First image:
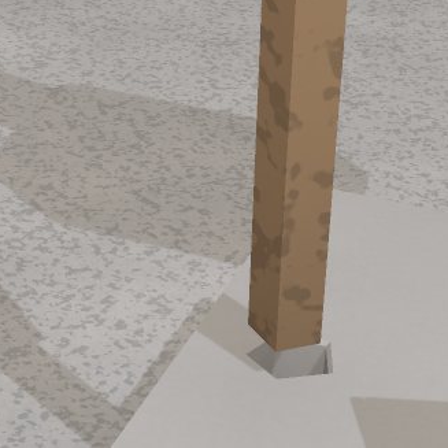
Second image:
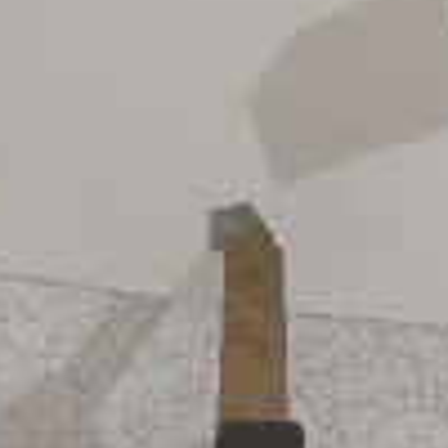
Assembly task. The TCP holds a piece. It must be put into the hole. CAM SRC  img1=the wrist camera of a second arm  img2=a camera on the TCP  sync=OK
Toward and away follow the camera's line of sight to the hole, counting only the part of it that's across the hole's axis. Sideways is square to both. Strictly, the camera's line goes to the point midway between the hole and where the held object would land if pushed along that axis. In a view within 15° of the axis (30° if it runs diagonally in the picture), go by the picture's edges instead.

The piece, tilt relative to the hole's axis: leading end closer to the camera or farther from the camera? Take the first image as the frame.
farther
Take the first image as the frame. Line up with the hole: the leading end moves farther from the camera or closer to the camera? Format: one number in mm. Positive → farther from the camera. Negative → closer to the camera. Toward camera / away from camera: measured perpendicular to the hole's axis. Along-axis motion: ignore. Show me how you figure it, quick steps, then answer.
The first image: leading end at [287, 325], hole at [291, 354]
The second image: leading end at [251, 252], hole at [237, 234]
Let g be the gap along the axis, d the offset away from the first image's camera, and s the offset to the right in the first image
s ≈ -0.6 mm
In the first image it looks 2.7 mm out along the axis: 0.85 g + 0.52 d = 2.7
In the second image it looks 2.7 mm across the axis (right is positive): -0.78 d - 0.63 s = 2.7
Solving: g = 5.0 mm, d = -3.0 mm
Answer: 3.0
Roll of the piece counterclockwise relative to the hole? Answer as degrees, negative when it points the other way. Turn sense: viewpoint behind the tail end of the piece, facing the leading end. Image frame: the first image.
1
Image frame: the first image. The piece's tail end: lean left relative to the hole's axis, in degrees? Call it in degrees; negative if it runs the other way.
1
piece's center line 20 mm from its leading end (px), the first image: [297, 167]
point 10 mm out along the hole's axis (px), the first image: [298, 268]
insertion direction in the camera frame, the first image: [-0.04, 0.93, 0.37]
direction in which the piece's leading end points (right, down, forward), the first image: [0.01, 0.83, 0.56]
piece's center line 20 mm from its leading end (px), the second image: [250, 323]
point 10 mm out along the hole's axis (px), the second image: [218, 267]
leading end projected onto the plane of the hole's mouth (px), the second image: [260, 235]
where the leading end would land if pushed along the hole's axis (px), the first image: [283, 369]
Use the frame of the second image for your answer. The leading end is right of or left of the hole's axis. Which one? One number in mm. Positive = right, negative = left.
2.8
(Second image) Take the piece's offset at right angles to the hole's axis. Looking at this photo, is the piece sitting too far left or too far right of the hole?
It's sitting too far right.
